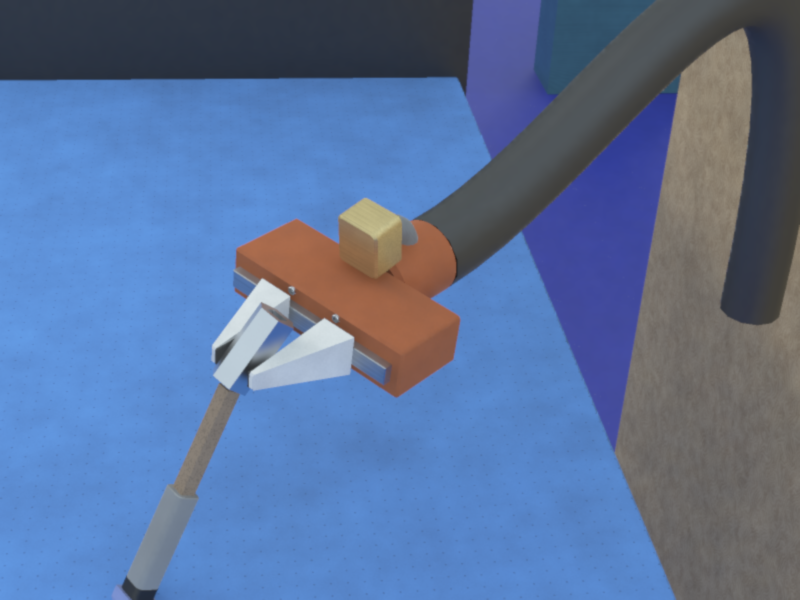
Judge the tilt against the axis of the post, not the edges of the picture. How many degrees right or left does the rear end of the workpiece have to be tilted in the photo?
11° left.
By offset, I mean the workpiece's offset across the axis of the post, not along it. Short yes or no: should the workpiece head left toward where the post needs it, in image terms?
No
